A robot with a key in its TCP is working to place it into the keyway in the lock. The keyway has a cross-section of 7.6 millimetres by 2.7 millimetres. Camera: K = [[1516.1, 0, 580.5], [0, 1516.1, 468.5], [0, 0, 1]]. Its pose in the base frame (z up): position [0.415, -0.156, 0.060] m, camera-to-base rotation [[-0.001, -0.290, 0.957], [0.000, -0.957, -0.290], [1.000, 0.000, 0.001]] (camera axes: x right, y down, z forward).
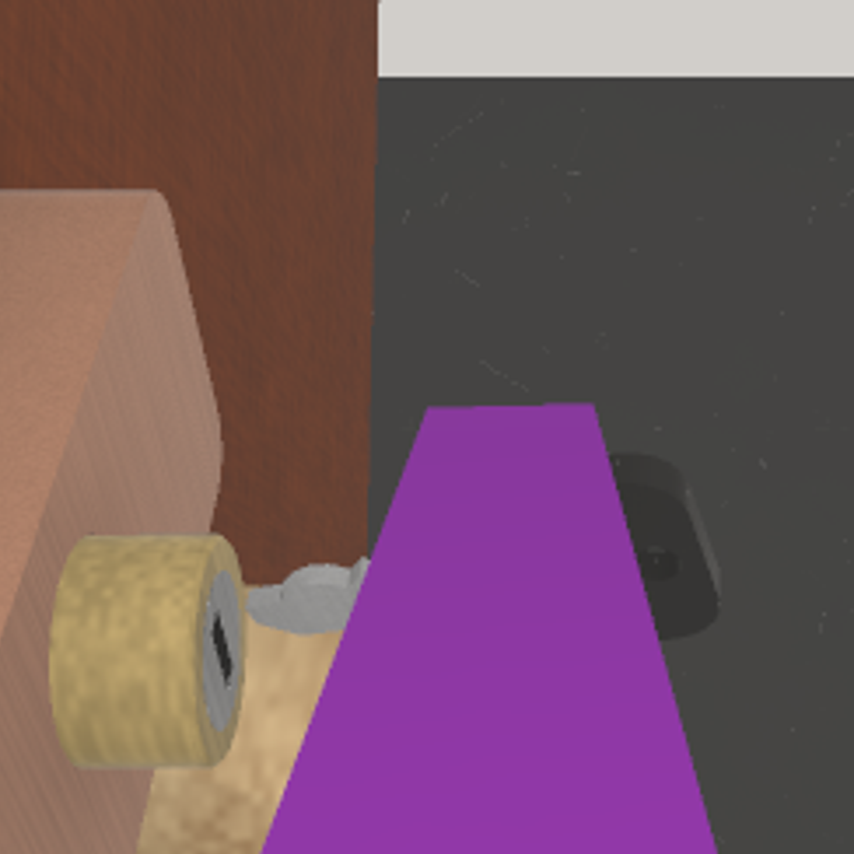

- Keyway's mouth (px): (222, 650)
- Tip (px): (252, 606)
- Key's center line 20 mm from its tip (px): (486, 573)
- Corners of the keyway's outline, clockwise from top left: (216, 607), (232, 665), (227, 691), (210, 634)
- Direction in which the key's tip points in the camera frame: [-0.96, 0.15, 0.23]
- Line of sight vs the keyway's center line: 77°
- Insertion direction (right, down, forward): [-1.00, 0.00, 0.00]
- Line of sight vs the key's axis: 64°
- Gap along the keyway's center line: 2 mm
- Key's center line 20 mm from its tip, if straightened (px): (499, 606)
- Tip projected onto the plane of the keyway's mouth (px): (225, 606)

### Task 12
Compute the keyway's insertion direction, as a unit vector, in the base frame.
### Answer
[0.00, 0.00, -1.00]

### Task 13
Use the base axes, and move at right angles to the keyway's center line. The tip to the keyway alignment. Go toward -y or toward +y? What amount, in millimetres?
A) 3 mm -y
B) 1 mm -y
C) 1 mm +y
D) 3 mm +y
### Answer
A

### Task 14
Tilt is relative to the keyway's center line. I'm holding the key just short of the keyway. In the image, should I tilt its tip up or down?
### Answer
Up

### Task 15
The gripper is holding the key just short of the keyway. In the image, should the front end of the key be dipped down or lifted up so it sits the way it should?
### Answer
up

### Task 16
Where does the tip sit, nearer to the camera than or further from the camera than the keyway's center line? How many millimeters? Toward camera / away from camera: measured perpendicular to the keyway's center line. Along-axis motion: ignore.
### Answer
1 mm further

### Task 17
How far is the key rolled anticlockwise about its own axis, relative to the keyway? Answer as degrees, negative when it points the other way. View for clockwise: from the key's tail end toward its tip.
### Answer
2

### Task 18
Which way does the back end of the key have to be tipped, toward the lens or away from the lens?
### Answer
Away from the lens
